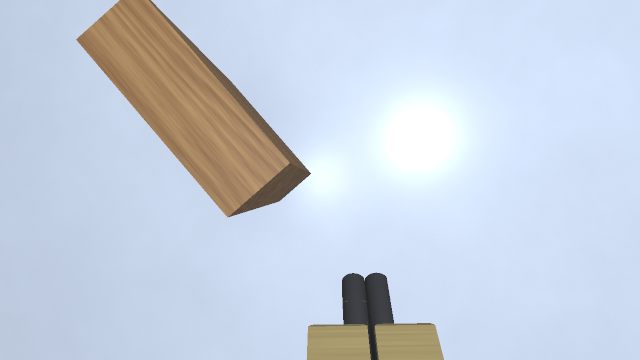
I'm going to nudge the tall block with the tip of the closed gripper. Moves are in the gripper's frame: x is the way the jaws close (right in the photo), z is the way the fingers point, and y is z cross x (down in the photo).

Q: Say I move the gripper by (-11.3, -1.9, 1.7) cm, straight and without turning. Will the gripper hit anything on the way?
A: No.
